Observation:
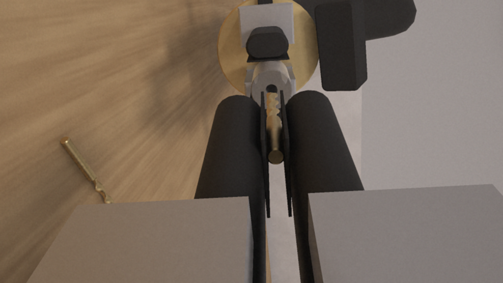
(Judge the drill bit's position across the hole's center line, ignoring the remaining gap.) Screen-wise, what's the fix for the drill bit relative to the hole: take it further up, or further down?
Take it further down on the screen.

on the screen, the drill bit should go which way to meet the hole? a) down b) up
a

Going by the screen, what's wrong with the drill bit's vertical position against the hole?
It's high
